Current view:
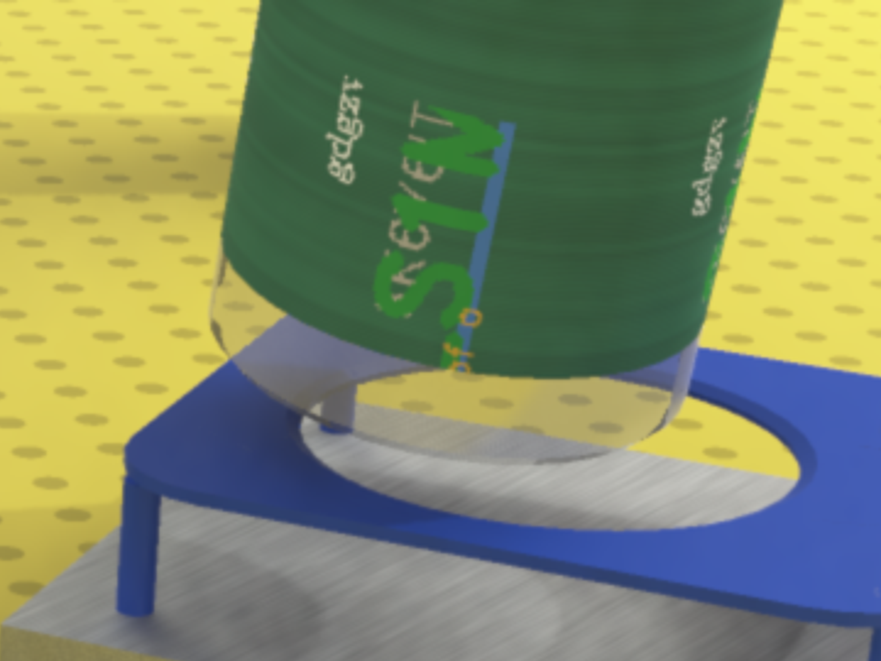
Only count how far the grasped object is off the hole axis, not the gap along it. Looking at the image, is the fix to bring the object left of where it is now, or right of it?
The fix is to bring it right.
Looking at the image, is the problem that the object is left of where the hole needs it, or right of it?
It's left of it.
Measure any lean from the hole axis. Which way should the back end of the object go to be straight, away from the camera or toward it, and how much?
Away from the camera, 6.3 degrees.
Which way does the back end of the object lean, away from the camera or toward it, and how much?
Toward the camera, 6.3 degrees.
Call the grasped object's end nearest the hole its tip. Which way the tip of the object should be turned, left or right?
It should be turned to the right.
